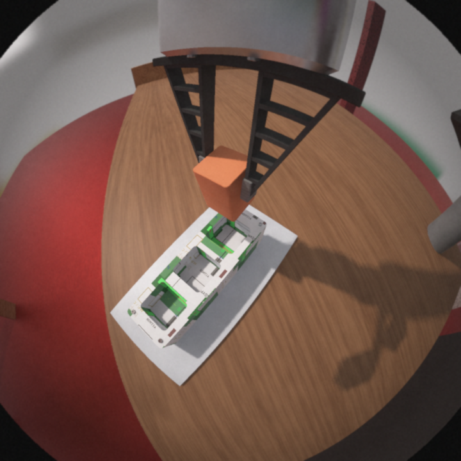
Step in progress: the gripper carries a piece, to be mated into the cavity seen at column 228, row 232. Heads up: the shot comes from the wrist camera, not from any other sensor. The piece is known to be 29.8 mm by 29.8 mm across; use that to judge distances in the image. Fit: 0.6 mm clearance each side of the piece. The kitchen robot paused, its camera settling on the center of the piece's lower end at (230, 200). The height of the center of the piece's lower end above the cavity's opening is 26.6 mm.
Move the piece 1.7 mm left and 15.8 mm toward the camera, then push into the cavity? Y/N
No. Tilt the piece's back end 7.1° right and 3.7° away from the camera, pivoting on its bottom. Then make that move, and slide it straight in.
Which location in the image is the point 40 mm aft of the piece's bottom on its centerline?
(223, 166)
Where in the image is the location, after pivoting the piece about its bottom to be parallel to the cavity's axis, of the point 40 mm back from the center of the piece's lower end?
(231, 163)
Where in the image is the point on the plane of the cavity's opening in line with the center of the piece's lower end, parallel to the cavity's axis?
(230, 218)
